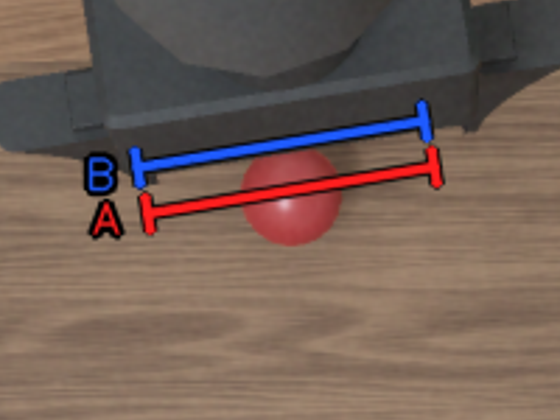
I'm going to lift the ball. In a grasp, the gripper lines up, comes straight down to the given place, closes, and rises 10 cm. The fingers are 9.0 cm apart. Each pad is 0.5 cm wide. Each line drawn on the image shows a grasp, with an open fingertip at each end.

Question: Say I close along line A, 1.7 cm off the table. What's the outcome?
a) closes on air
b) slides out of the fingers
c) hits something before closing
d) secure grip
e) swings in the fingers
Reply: d
